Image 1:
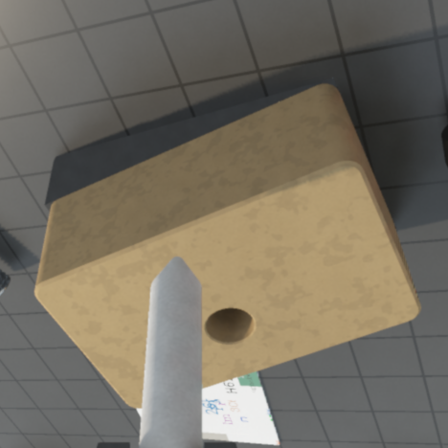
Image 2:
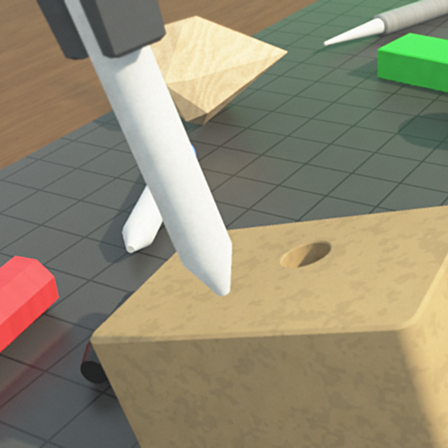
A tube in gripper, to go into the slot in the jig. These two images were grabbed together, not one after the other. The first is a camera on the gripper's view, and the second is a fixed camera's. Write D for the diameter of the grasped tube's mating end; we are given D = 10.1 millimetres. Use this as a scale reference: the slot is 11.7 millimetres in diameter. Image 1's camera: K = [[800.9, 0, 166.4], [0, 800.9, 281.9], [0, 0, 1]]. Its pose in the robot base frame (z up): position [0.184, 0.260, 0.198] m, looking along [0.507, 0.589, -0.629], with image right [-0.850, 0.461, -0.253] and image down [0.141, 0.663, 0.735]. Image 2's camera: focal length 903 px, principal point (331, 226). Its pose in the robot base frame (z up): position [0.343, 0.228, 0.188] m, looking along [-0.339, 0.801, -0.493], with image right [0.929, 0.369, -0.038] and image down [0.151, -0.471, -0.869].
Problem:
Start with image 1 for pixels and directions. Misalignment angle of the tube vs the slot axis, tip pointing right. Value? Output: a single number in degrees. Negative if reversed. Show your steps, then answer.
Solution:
Tip at (177, 261)
30 mm back along its center line: (173, 365)
If it were straight, that would be at (177, 369)
The difference has a component of 3.7 px left
At about 5.6 px/mm, that's 3.7 / 5.6 = 0.7 mm
Its back end leans asin(0.7 / 30) = 1° that way, so its tip points right
=> 1
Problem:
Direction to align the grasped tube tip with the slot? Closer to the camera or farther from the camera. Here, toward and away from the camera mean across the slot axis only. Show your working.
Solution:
Image 1: tip at (177, 261), slot at (230, 326)
Image 2: tip at (223, 292), slot at (305, 254)
Let g be the gap along the axis, d the offset away from image 1's camera, and s the offset to the right in image 1
s ≈ -11.1 mm
In image 1 it looks -14.2 mm out along the axis: 0.71 g + 0.7 d + 0.03 s = -14.2
In image 2 it looks -17.7 mm across the axis (right is positive): 0.83 d - 0.56 s = -17.7
Solving: g = 8.9 mm, d = -28.8 mm
=> farther
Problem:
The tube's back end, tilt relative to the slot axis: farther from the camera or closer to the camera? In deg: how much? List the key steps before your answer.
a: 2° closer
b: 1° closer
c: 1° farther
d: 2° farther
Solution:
If it were straight, the tube would be seen about 40° from end-on
It's seen about 38° from end-on
Its back end leans 40 - 38 = 2° closer to the camera, so its tip points farther from the camera
=> a
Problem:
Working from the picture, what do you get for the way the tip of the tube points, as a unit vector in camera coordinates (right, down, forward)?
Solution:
[0.03, -0.64, 0.77]
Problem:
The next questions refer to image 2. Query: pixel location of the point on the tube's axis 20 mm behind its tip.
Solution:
(185, 204)
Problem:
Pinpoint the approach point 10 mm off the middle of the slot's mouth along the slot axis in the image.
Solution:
(292, 215)
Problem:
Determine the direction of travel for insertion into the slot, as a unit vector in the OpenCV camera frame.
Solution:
[0.29, 0.88, 0.38]
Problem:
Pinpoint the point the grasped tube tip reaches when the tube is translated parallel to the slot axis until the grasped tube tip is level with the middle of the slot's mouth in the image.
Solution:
(239, 330)
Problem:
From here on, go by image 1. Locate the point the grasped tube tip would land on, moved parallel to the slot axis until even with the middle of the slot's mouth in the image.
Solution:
(177, 234)
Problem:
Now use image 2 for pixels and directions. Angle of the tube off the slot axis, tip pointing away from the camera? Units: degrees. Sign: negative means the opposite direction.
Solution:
2
